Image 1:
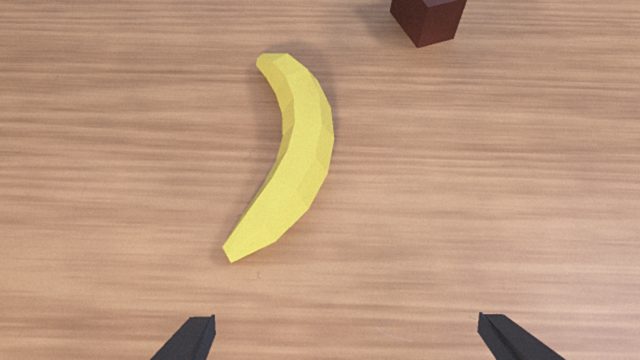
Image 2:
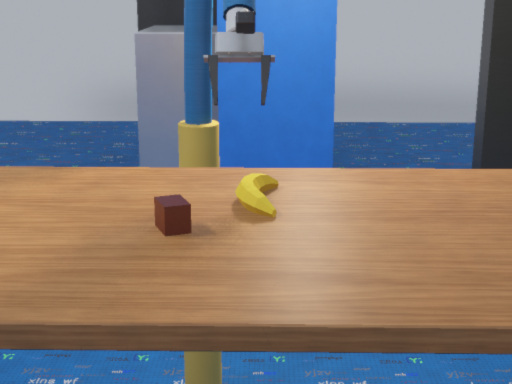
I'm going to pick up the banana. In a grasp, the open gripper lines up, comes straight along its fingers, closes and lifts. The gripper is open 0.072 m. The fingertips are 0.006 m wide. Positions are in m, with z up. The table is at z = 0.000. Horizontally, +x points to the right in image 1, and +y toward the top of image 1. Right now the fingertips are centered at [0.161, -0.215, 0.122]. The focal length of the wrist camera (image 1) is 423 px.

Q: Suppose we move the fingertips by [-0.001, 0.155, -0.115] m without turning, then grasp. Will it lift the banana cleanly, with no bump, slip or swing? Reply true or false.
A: true

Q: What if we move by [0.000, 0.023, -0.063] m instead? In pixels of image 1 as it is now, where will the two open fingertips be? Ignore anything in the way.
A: [250, 305] and [418, 304]

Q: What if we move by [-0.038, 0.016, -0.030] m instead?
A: [127, 299] and [333, 297]

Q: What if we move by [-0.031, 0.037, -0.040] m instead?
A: [168, 254] and [349, 253]
